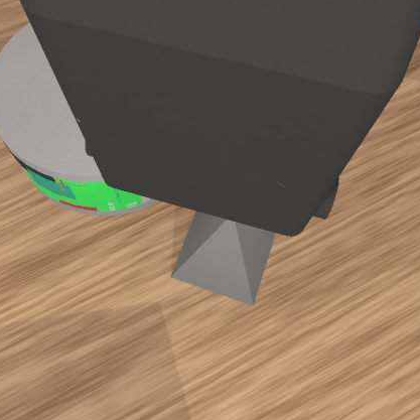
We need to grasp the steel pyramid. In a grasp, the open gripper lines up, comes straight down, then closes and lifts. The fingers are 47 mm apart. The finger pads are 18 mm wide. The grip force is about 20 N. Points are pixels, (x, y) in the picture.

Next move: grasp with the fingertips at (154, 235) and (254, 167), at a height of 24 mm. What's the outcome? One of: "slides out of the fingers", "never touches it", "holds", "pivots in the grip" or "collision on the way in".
slides out of the fingers
